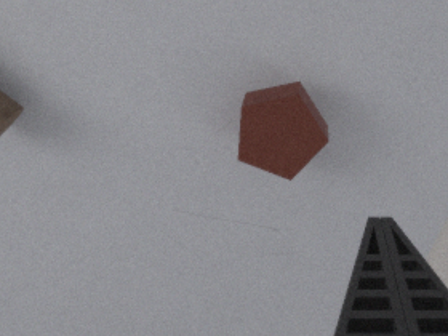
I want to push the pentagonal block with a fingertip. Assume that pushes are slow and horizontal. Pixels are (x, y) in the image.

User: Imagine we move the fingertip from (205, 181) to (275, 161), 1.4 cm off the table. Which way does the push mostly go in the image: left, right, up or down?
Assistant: right

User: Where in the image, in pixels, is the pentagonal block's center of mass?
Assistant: (280, 129)

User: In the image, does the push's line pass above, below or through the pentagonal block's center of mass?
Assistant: Below it

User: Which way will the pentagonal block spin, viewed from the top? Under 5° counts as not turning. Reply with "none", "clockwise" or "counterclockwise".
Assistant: counterclockwise
